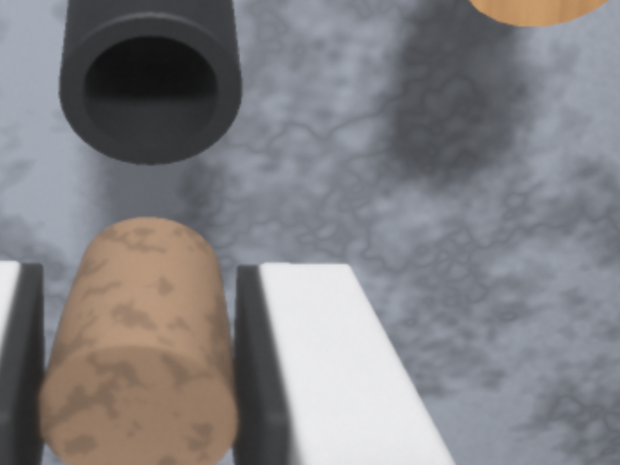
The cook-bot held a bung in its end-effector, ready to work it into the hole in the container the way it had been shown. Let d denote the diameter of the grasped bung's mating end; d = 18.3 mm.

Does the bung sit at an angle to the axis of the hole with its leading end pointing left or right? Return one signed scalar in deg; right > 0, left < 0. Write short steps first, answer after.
Leading end at (150, 274)
20 mm back along its center line: (138, 403)
If it were straight, that would be at (150, 414)
The difference has a component of 12.0 px left
At about 10.17 px/mm, that's 12.0 / 10.17 = 1.2 mm
Its back end leans asin(1.2 / 20) = 3° that way, so its leading end points right
Final answer: 3
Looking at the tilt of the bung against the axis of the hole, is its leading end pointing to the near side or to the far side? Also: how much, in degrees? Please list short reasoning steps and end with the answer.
Leading end at (150, 274)
20 mm back along its center line: (138, 403)
If it were straight, that would be at (150, 414)
The difference has a component of 10.3 px to the near side
At about 6.67 px/mm, that's 10.3 / 6.67 = 1.5 mm
Its back end leans asin(1.5 / 20) = 4° that way, so its leading end points to the far side
Final answer: 4 degrees to the far side
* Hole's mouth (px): (150, 94)
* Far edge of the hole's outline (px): (150, 148)
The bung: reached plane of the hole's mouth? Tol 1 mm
No
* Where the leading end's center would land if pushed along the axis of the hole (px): (150, 93)
